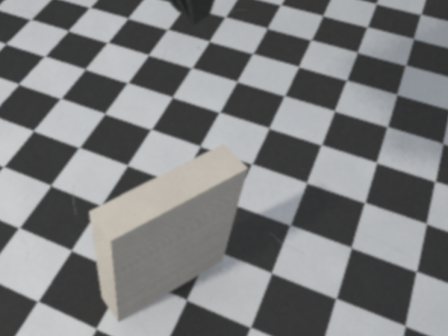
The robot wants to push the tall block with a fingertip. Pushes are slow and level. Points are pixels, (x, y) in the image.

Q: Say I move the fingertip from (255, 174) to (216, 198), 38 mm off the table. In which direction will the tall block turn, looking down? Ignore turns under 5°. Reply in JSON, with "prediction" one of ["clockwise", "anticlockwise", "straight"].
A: {"prediction": "straight"}
